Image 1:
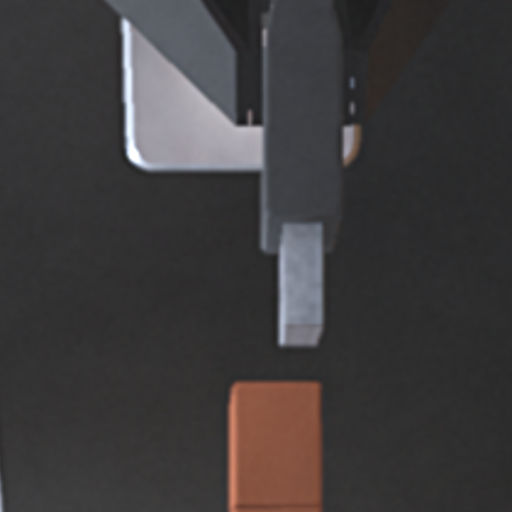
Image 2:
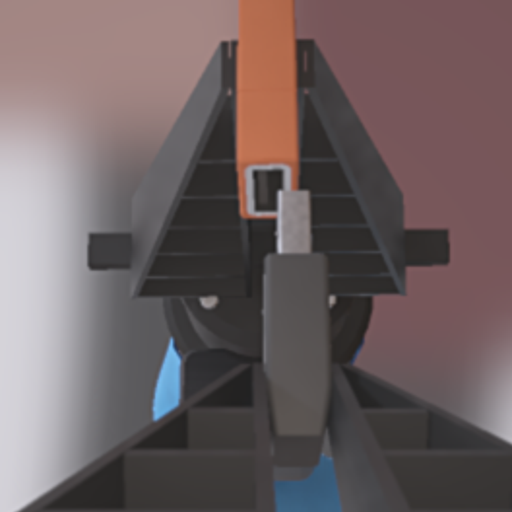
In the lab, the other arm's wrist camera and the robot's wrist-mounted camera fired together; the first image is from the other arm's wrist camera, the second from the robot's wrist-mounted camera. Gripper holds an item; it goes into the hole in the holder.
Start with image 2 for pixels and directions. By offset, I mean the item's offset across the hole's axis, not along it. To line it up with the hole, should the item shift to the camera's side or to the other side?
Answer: the other side
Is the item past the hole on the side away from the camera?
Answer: No
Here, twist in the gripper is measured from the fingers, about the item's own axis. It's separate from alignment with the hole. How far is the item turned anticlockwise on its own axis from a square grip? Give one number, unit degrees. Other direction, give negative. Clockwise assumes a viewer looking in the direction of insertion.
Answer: 0.0
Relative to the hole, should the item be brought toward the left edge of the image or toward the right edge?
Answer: It should be brought toward the left edge.
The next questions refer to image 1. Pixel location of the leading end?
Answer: [301, 336]
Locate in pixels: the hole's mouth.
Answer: [273, 393]
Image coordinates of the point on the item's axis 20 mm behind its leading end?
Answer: [300, 167]
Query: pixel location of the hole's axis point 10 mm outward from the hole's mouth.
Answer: [273, 305]
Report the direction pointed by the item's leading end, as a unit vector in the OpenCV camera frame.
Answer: [0.00, 1.00, -0.03]
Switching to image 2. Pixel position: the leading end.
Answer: [292, 211]
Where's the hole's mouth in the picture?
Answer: [268, 191]
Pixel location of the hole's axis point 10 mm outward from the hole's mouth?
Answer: [269, 245]
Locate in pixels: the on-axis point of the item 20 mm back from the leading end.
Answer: [294, 331]
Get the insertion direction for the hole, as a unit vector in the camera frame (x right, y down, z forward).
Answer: [0.00, -0.91, 0.41]
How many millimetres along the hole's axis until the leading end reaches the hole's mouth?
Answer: 7.5 mm
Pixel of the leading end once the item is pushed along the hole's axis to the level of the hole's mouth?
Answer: [291, 169]
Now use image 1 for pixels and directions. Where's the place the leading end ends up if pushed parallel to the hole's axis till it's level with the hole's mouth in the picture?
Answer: [301, 400]
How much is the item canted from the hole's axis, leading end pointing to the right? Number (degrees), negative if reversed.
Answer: 0.0
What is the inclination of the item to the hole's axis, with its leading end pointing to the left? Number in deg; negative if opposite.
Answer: 0.0
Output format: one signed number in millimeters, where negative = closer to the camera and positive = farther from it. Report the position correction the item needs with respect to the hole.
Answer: -6.1
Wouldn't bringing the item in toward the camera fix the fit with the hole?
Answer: Yes
